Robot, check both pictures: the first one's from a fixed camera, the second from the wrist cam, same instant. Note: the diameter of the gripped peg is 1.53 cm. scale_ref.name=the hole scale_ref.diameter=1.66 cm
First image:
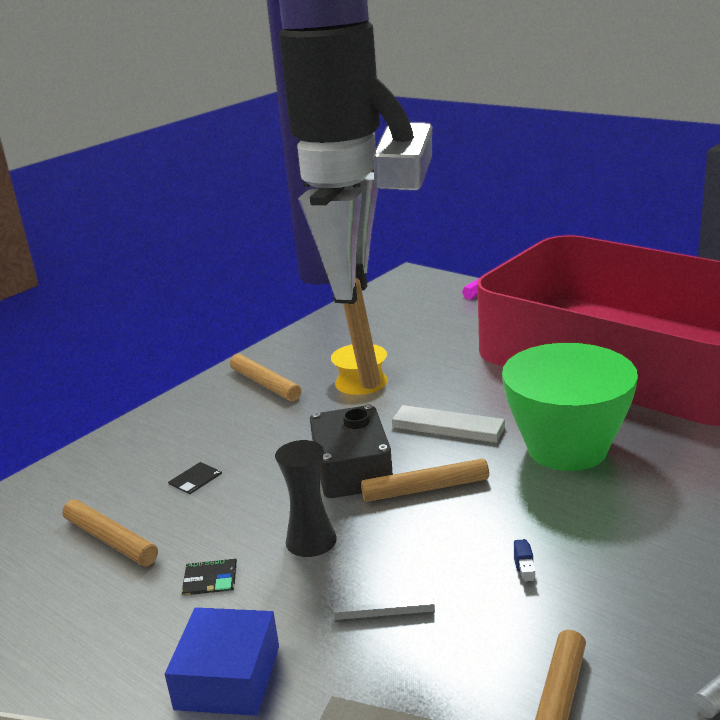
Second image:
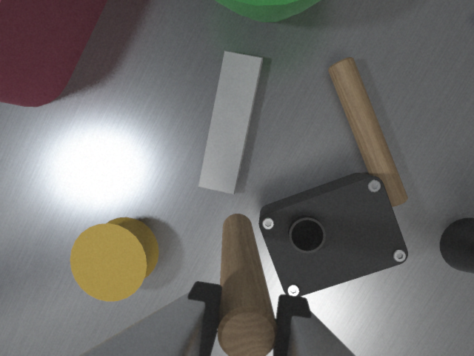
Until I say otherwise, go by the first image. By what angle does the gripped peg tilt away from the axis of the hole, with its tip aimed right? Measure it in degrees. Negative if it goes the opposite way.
6.0

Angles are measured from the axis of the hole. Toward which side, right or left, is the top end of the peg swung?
left

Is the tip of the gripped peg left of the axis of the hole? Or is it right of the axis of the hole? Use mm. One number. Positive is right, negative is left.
13.5

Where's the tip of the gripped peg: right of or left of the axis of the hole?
right

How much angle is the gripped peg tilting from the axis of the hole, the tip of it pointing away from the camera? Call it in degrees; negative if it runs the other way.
5.7

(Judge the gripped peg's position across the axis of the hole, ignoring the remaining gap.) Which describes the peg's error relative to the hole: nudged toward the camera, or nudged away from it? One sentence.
It's nudged away from the camera.

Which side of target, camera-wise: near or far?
Far.
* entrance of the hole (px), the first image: (356, 414)
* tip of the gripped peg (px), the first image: (371, 383)
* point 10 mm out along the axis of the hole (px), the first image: (354, 402)
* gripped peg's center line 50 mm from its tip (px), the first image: (359, 328)
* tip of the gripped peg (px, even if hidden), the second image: (237, 227)
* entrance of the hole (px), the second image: (307, 235)
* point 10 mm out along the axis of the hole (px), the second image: (309, 240)
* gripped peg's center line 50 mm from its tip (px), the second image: (241, 268)
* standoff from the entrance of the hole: 5.8 mm
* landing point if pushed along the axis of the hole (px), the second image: (238, 224)
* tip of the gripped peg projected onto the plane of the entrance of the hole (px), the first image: (371, 390)
